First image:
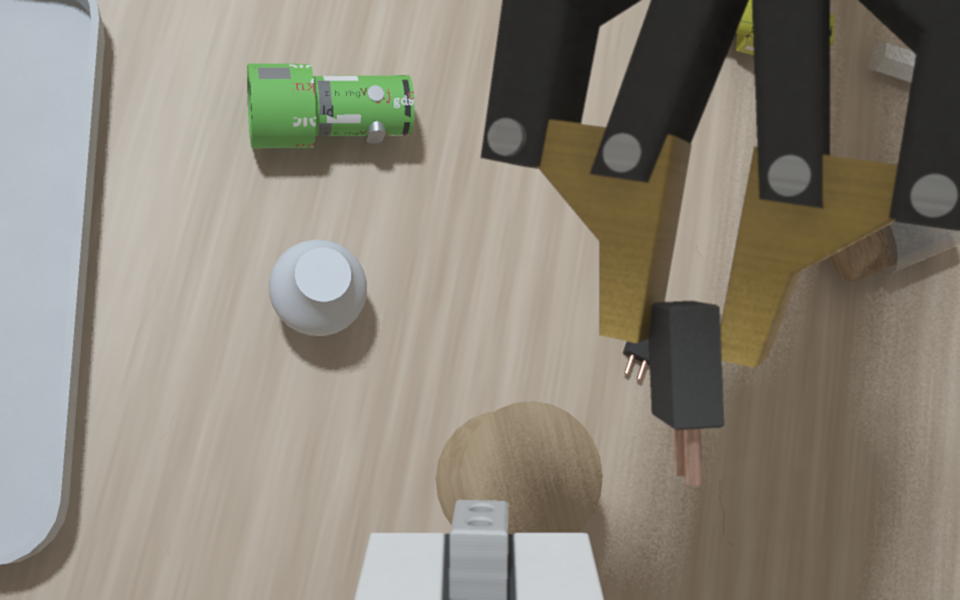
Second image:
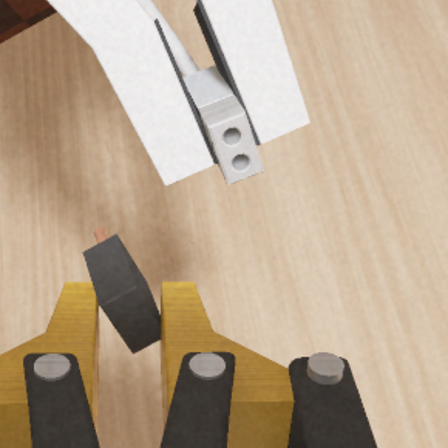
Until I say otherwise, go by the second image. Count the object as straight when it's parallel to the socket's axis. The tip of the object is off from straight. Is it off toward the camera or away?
toward

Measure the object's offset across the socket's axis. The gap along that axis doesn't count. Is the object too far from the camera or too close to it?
Too far from the camera, by 5.9 mm.

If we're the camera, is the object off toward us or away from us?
away from us

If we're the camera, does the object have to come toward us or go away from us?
toward us

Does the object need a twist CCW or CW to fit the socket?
It needs a 6° twist CW.

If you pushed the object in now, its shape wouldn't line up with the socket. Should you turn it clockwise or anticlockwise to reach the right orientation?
Turn it clockwise.

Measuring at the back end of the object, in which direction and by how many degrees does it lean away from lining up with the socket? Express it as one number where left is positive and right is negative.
-4°

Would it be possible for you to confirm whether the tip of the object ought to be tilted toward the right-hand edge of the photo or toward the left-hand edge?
It ought to be tilted toward the right-hand edge.

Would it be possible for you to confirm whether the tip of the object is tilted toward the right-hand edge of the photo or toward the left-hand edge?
It is tilted toward the left-hand edge.

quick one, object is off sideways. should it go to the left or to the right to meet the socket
to the right

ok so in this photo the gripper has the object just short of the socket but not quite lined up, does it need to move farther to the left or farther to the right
farther to the right

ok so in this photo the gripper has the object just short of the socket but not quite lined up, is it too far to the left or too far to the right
too far to the left

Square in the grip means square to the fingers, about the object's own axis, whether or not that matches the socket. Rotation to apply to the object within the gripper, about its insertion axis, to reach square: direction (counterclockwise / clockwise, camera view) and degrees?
clockwise, 26°
